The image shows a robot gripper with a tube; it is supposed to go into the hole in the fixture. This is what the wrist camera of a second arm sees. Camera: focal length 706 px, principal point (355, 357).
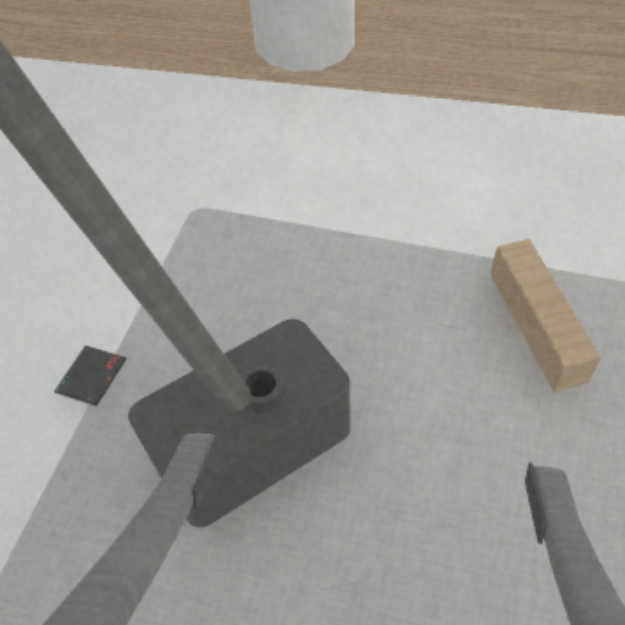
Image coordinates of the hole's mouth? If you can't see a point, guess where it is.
(260, 383)

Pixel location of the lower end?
(236, 398)

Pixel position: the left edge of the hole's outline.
(244, 387)

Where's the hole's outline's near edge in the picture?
(263, 396)

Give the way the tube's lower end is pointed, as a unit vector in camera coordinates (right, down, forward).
[0.24, 0.54, 0.81]

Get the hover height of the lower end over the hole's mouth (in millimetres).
13.1 mm

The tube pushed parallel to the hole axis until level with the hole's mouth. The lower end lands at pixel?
(241, 418)

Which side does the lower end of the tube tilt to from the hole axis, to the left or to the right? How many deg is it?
right, 13°

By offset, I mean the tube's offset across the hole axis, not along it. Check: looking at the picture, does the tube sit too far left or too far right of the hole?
Too far left

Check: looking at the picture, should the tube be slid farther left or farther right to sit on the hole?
Farther right

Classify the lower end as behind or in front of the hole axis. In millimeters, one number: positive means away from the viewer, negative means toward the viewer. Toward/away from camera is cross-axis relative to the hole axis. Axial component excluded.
-11.7

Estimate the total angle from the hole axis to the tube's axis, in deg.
14°
